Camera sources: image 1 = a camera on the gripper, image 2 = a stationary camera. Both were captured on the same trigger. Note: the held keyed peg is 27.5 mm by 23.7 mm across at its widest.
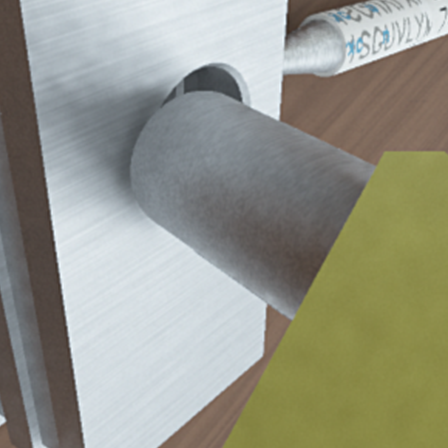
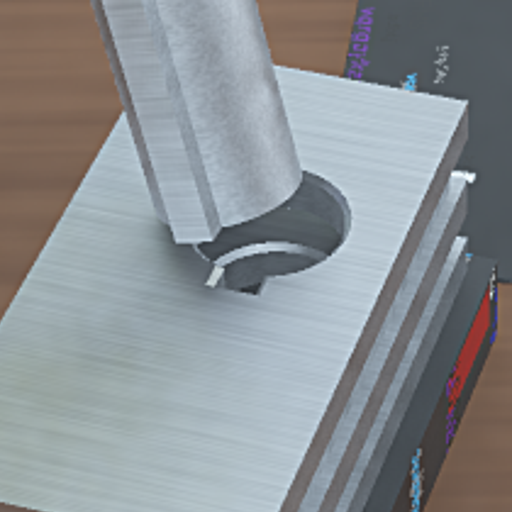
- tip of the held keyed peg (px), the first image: (197, 163)
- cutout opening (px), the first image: (202, 138)
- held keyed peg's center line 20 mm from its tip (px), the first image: (271, 206)
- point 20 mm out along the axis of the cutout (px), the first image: (297, 183)
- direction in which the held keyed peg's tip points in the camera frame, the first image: [-0.68, -0.42, 0.60]
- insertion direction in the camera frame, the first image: [-0.84, -0.43, 0.33]
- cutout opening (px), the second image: (268, 220)
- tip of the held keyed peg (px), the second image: (228, 191)
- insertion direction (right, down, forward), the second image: [0.00, 0.62, 0.78]
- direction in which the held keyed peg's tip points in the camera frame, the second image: [0.21, 0.77, 0.61]
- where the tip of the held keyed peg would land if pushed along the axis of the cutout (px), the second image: (230, 213)
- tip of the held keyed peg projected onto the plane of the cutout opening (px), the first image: (176, 152)
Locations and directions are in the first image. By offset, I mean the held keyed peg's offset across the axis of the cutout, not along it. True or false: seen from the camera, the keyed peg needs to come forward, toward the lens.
False
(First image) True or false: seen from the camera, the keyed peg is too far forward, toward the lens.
True
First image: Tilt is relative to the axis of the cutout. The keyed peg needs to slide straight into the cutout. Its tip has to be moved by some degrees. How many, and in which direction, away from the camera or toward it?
18 degrees, toward the camera.
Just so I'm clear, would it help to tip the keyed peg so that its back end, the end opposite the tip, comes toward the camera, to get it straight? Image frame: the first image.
No
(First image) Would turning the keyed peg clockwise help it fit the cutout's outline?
Yes.
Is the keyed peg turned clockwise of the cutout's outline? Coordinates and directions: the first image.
No.
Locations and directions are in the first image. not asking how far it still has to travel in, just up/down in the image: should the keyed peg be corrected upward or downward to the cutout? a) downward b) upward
b
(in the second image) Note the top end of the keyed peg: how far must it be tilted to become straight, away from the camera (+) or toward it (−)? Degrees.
-14°
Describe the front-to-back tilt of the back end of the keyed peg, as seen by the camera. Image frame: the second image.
Leaning away from the camera
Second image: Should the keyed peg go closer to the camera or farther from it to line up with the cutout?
Closer
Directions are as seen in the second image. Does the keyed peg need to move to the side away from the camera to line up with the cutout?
No
